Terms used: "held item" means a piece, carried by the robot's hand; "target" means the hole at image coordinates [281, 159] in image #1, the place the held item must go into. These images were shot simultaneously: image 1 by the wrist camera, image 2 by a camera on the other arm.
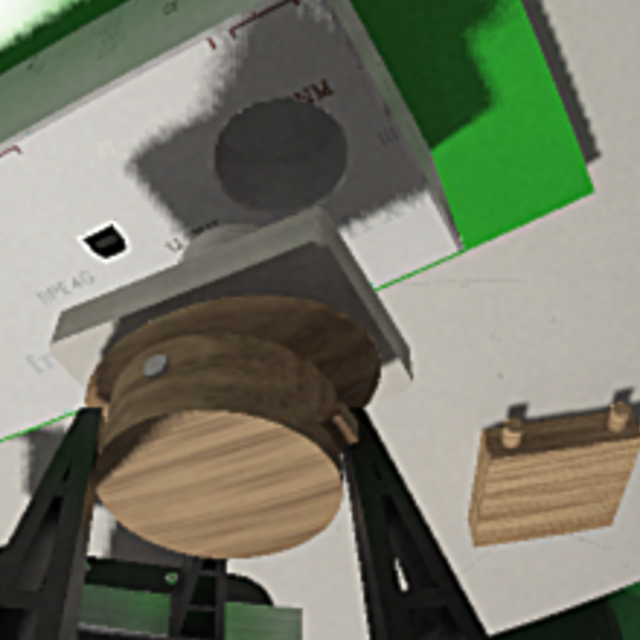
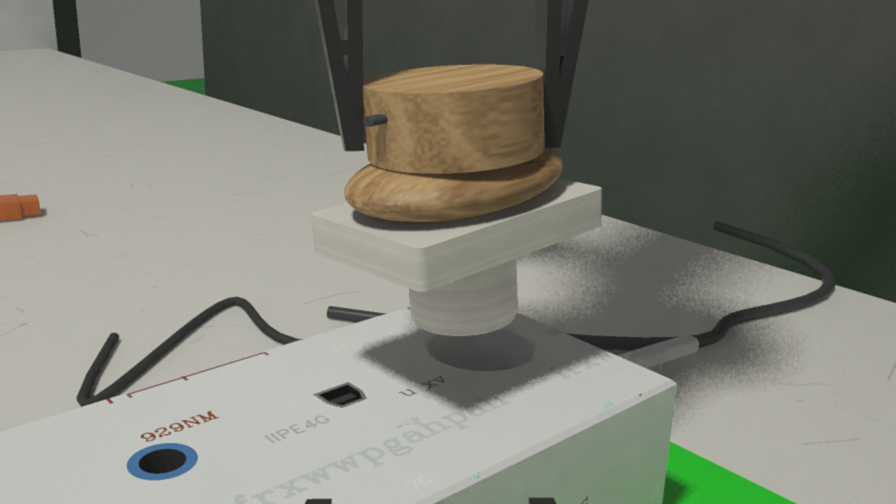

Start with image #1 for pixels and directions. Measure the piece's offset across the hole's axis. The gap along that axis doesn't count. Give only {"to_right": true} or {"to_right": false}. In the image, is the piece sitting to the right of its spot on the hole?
{"to_right": false}
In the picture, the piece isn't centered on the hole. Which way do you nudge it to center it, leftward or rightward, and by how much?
Rightward, 10.2 mm
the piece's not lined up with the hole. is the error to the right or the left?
to the left
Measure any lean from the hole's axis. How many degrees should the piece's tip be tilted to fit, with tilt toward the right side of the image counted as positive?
-5°
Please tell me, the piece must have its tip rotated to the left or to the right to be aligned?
To the left.
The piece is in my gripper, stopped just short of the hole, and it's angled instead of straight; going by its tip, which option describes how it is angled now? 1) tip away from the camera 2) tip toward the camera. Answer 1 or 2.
1
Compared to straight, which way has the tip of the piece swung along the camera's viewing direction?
Away from the camera
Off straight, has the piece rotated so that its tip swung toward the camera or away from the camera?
Away from the camera
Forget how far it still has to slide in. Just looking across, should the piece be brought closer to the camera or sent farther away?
closer
